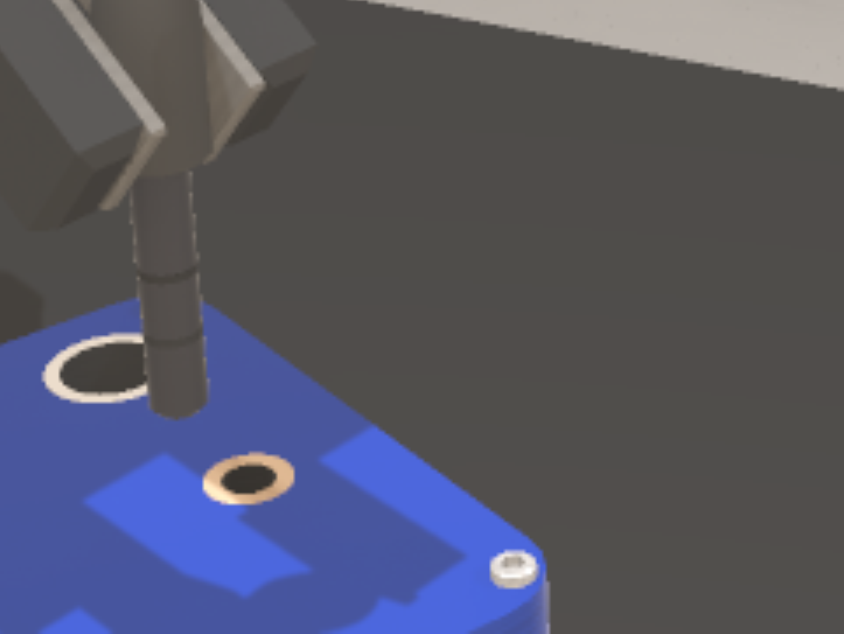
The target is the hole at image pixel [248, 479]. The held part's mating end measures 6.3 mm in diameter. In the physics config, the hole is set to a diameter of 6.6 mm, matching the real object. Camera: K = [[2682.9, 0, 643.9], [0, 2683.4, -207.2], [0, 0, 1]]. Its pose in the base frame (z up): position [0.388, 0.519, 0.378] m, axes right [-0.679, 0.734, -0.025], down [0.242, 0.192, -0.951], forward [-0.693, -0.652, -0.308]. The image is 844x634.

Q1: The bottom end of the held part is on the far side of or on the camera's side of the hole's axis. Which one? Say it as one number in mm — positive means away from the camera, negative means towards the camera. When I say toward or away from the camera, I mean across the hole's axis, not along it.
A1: -28
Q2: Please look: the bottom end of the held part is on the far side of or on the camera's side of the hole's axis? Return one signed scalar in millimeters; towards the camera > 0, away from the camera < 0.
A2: 28
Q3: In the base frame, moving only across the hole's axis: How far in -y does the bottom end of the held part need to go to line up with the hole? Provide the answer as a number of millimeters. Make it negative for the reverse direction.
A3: 18
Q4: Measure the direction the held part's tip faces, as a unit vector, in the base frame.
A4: [0.00, 0.00, -1.00]
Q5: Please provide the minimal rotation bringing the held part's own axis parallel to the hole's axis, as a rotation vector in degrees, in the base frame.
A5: [0, 0, 0]
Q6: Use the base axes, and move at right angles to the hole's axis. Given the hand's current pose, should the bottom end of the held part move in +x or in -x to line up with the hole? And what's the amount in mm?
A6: 22 mm -x
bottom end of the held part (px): (179, 408)
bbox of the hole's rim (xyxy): [221, 464, 276, 494]
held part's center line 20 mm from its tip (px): (164, 240)
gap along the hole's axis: 27 mm
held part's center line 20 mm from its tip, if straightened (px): (164, 240)
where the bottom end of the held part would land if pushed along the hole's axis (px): (198, 621)
